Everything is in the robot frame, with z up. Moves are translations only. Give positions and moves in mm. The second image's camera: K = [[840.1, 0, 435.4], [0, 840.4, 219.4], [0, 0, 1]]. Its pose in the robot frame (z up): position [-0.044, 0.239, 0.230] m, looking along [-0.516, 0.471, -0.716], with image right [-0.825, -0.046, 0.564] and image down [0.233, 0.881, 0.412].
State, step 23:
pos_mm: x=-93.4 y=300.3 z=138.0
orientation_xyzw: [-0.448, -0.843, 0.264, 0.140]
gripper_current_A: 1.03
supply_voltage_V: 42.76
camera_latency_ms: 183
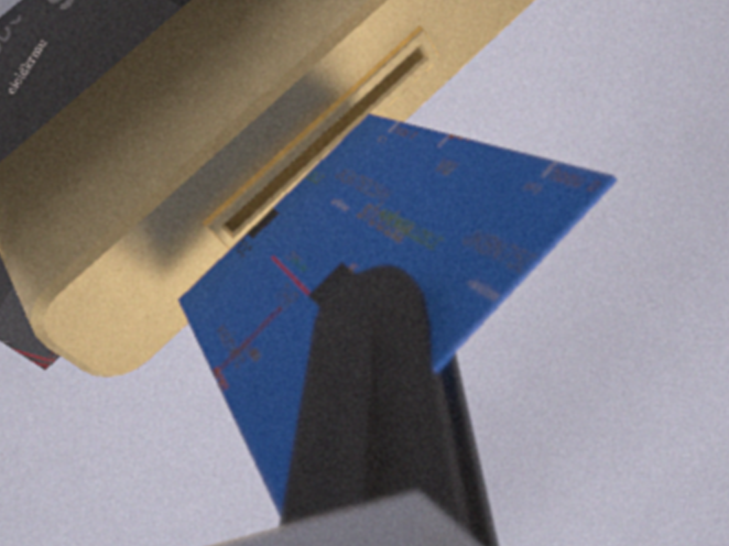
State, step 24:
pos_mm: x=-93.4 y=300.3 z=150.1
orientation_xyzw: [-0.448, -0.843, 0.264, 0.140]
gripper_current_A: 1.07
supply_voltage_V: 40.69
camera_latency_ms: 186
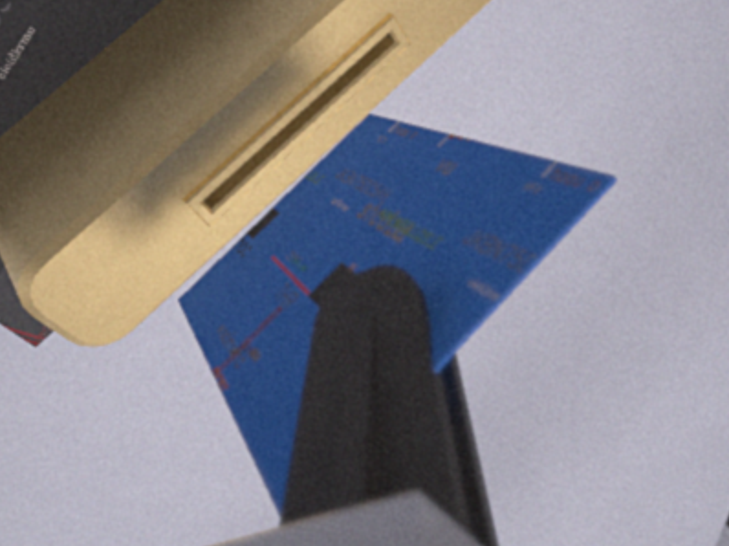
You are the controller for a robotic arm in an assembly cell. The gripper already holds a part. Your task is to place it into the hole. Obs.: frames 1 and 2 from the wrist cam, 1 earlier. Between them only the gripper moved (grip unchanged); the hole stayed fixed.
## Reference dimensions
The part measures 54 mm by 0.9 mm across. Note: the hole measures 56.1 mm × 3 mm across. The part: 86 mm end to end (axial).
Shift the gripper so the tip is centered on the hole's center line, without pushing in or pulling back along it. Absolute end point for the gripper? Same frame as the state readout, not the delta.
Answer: x=-108.0 y=290.3 z=150.1
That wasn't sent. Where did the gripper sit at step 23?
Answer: x=-93.4 y=300.3 z=138.0
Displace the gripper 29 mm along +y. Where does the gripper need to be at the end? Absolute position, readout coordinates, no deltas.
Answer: x=-93.4 y=329.3 z=150.1
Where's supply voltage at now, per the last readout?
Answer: 40.69 V
